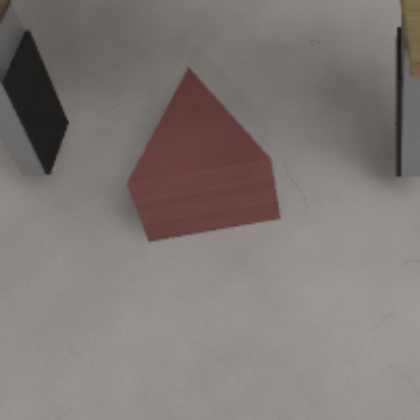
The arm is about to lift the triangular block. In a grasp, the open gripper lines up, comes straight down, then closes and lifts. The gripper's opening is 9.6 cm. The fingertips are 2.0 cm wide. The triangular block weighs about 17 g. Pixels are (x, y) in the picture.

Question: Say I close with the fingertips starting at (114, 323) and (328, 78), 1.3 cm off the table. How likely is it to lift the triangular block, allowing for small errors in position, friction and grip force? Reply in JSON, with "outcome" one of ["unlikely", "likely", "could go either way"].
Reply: {"outcome": "could go either way"}
